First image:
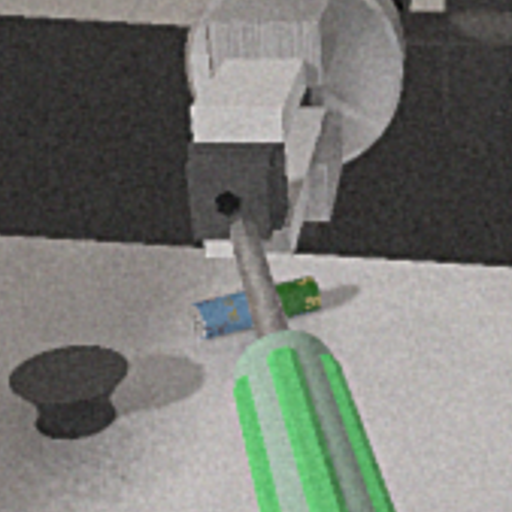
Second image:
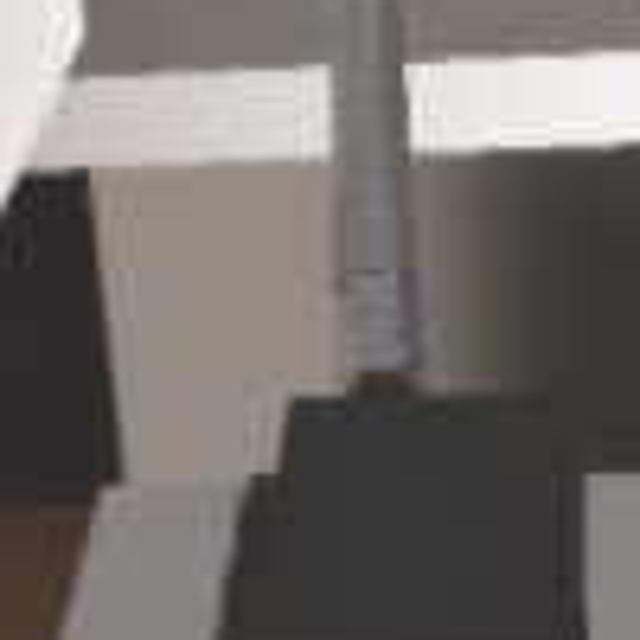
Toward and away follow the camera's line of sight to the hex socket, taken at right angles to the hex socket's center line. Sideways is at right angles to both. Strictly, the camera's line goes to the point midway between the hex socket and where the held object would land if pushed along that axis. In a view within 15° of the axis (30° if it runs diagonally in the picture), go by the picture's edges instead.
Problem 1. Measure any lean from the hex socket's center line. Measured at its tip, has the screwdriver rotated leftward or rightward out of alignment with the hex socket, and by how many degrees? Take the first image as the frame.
Leftward, 16.4°
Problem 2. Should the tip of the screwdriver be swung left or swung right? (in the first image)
It should be swung right.
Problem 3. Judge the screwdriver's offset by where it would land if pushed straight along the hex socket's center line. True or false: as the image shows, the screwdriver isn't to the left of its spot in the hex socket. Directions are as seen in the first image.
True
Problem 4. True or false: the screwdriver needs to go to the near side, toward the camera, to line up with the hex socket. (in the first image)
True
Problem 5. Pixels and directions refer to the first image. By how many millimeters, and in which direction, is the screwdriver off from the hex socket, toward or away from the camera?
1.8 mm away from the camera
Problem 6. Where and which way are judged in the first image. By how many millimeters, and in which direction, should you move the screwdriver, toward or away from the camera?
1.8 mm toward the camera
